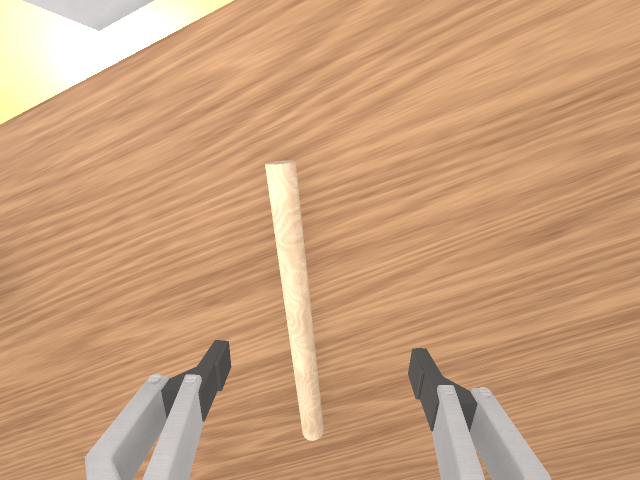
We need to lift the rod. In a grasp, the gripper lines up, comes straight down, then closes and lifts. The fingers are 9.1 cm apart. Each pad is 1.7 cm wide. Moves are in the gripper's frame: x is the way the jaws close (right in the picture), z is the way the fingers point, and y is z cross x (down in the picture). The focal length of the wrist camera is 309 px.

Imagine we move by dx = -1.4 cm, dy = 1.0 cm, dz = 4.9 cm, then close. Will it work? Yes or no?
Yes

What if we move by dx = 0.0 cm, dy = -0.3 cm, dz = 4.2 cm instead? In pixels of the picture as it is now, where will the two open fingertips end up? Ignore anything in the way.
(249, 303) and (393, 309)

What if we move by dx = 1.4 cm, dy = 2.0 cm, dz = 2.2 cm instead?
(266, 355) and (418, 361)

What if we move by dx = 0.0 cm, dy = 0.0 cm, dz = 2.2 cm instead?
(241, 327) and (400, 333)

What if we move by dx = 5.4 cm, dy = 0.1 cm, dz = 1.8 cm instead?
(335, 336) and (498, 342)

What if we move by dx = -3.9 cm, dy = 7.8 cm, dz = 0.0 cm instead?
(175, 455) and (326, 461)

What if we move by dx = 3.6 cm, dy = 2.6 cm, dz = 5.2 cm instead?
(306, 333) and (438, 339)
